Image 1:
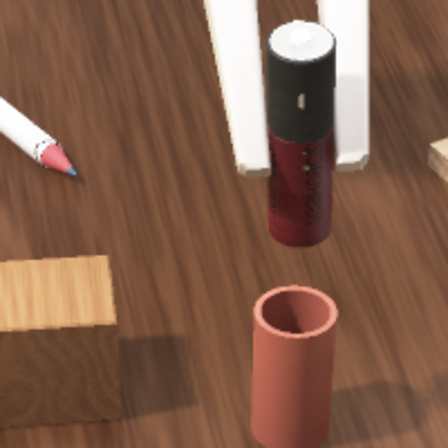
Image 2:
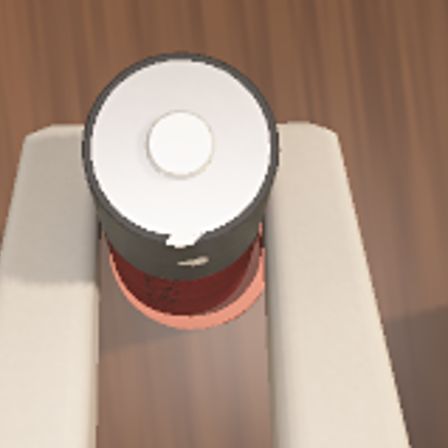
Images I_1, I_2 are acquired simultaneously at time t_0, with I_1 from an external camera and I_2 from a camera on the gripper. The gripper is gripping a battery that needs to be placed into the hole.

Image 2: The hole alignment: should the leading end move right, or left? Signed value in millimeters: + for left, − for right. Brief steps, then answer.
Leading end at [181, 247], hole at [191, 246]
Gap along the axis ≈ 22.9 mm
Pushed straight in, it lands at [190, 255]
Its miss has a component of 1.8 px left
Scale that way ≈ 8.51 px/mm
Offset = 1.8 / 8.51 = 0.2 mm
Final answer: -0.2
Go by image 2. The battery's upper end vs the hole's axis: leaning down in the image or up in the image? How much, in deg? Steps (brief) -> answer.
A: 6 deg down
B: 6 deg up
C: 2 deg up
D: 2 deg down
Leading end at [181, 247]
50 mm back along its center line: [180, 147]
If it were straight, that would be at [150, 215]
The difference has a component of 69.0 px up in the image
At about 13.88 px/mm, that's 69.0 / 13.88 = 5.0 mm
Its upper end leans asin(5.0 / 50) = 6° that way, so its leading end points down in the image
Final answer: B
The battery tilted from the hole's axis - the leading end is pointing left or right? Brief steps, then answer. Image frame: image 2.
Leading end at [181, 247]
50 mm back along its center line: [180, 147]
If it were straight, that would be at [150, 215]
The difference has a component of 29.7 px right
At about 13.91 px/mm, that's 29.7 / 13.91 = 2.1 mm
Its upper end leans asin(2.1 / 50) = 2° that way, so its leading end points left
Final answer: left
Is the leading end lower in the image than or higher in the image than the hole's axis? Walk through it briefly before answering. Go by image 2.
Leading end at [181, 247], hole at [191, 246]
Gap along the axis ≈ 22.9 mm
Pushed straight in, it lands at [190, 255]
Its miss has a component of 9.8 px down in the image
Scale that way ≈ 8.5 px/mm
Offset = 9.8 / 8.5 = 1.2 mm
Final answer: lower
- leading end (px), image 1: [299, 227]
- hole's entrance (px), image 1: [295, 311]
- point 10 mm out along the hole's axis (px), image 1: [297, 277]
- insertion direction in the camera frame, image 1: [-0.02, 0.70, 0.71]
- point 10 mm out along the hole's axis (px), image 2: [188, 242]
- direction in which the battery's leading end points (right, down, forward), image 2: [0.02, 0.17, 0.99]
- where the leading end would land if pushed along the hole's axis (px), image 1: [296, 308]
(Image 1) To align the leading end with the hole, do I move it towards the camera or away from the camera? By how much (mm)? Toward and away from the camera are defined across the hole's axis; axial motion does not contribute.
towards, 1.2 mm
